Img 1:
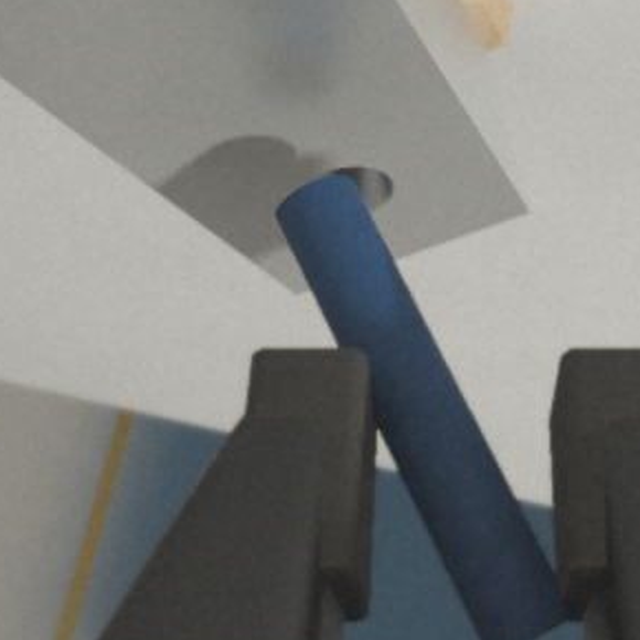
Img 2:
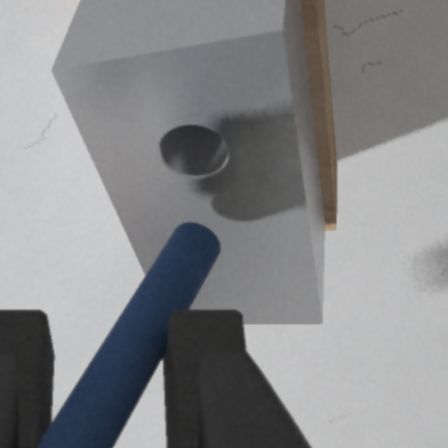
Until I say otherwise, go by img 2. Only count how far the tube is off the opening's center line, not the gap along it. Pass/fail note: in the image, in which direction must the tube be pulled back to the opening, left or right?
Left
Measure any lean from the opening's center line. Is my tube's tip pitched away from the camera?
Yes.
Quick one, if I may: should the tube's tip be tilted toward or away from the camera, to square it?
Toward
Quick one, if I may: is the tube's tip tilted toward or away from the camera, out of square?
Away
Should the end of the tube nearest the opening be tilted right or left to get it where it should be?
left
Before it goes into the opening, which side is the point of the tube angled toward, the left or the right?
It's angled toward the right.
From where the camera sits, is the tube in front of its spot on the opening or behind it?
behind
